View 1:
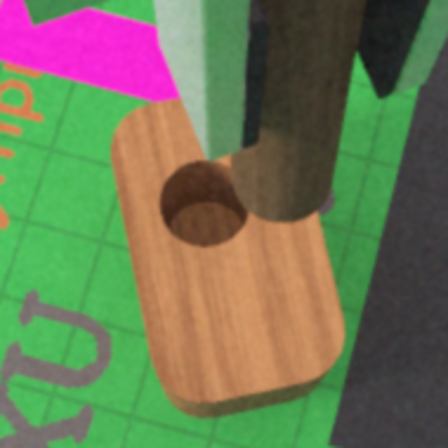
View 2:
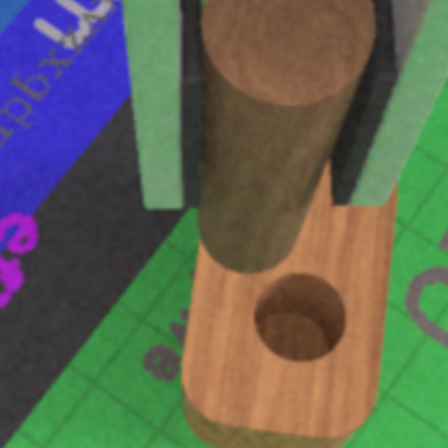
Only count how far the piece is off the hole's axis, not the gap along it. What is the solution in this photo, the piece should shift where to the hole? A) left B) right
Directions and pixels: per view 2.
B
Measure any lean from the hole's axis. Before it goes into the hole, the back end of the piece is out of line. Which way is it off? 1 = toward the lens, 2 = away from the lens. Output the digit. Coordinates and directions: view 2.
1
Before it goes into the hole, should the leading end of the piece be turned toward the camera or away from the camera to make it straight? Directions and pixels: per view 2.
toward
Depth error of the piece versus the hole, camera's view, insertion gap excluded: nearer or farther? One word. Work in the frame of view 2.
farther
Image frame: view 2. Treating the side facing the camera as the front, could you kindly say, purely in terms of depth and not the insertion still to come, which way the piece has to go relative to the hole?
Toward the front
